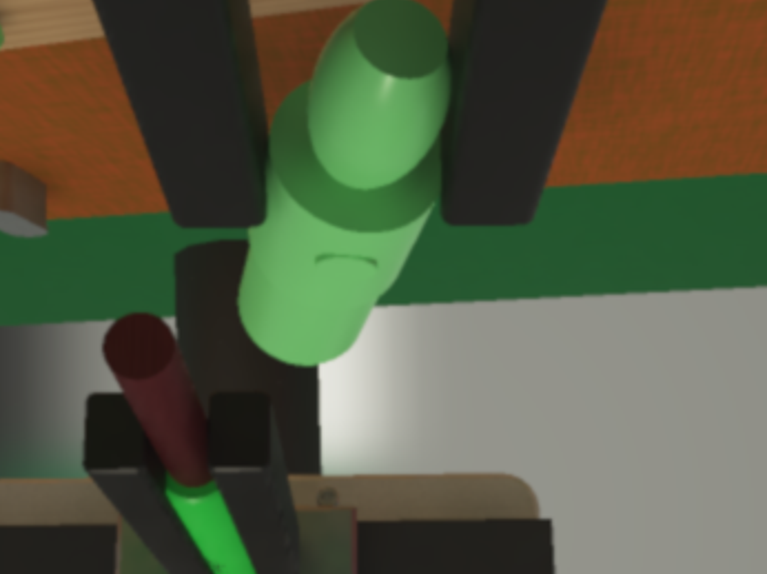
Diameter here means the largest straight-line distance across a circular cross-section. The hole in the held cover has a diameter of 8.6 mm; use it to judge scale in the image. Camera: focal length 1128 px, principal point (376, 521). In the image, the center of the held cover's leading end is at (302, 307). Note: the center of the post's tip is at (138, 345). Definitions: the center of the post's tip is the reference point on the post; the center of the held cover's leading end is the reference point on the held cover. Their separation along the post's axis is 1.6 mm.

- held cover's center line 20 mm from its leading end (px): (337, 211)
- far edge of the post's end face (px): (130, 313)
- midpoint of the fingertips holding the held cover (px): (353, 168)
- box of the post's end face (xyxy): [102, 312, 175, 379]
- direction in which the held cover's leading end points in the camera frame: [-0.22, 0.26, 0.94]
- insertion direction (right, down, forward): [-0.01, 0.25, 0.97]
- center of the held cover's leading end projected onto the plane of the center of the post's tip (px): (302, 313)
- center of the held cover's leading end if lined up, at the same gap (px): (136, 339)

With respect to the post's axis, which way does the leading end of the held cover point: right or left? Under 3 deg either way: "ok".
left

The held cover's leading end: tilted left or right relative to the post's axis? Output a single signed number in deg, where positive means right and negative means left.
-12
